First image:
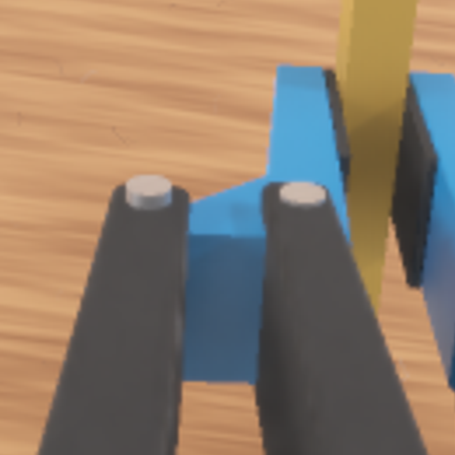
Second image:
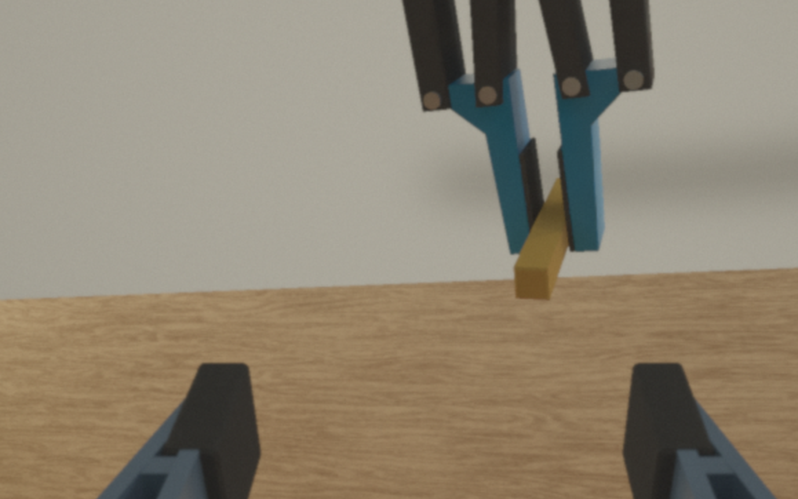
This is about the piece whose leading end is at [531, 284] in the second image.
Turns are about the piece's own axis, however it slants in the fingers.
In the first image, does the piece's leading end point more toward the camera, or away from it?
Away

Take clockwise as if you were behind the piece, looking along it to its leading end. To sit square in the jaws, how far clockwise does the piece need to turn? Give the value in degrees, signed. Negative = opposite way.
5
